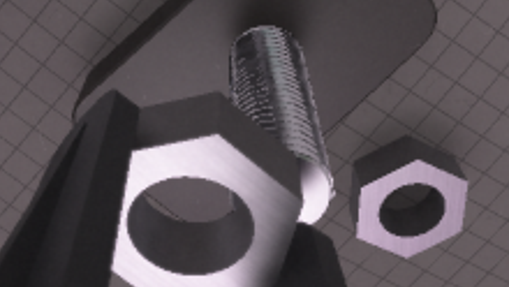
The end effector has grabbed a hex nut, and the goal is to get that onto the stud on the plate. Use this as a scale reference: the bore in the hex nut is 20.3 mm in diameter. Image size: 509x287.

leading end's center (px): (194, 177)
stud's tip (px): (281, 195)
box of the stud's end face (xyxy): [232, 155, 329, 233]
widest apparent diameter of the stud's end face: 98 px
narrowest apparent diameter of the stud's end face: 78 px
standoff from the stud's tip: 5.0 mm
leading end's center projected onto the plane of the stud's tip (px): (195, 164)

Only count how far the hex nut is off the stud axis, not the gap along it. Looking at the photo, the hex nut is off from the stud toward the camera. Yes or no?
Yes

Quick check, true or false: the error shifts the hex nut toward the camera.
True

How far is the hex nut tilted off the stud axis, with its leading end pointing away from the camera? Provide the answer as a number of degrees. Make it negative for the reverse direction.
0

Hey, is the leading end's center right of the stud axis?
no

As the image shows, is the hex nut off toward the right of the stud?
No
